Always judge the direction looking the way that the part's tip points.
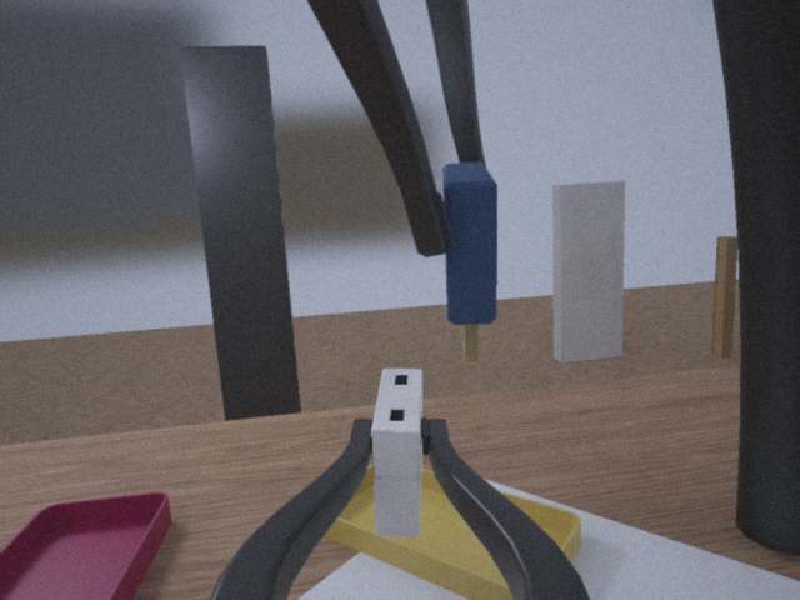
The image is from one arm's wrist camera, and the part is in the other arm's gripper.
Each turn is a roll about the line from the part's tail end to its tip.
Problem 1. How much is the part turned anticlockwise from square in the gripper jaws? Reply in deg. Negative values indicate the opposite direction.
+17

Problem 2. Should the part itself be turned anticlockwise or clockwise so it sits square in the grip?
clockwise
